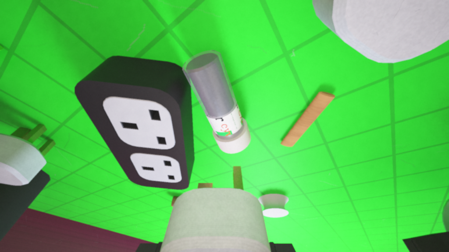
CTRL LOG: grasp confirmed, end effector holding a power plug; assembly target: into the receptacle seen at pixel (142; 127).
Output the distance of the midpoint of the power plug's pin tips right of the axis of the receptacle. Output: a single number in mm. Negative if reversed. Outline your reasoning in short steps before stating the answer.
Leading end at (219, 184), receptacle at (142, 127)
Gap along the axis ≈ 23.5 mm
Pushed straight in, it lands at (222, 150)
Its miss has a component of 83.0 px right
Scale that way ≈ 1.64 px/mm
Offset = 83.0 / 1.64 = 50.6 mm
Answer: 50.6

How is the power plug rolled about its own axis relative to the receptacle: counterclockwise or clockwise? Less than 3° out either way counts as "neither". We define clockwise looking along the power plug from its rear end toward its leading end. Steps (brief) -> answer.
Across its leading end, its midline runs from (198, 184) to (239, 184)
Matched to the receptacle, that would run from (198, 183) to (239, 186)
So it's rolled about 6° counterclockwise
Answer: counterclockwise

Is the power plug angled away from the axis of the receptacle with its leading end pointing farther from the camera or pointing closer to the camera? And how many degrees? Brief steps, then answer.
If it were straight, the power plug would be seen about 65° from end-on
It's seen about 48° from end-on
Its rear end leans 65 - 48 = 17° closer to the camera, so its leading end points farther from the camera
Answer: 17° farther
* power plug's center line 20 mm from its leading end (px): (217, 218)
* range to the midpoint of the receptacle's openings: 11.3 cm
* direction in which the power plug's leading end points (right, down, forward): [0.00, -0.48, 0.88]
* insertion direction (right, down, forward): [0.06, -0.71, 0.70]
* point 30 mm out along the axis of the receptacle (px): (117, 173)
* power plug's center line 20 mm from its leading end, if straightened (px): (215, 224)
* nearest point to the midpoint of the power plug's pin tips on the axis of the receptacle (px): (123, 161)
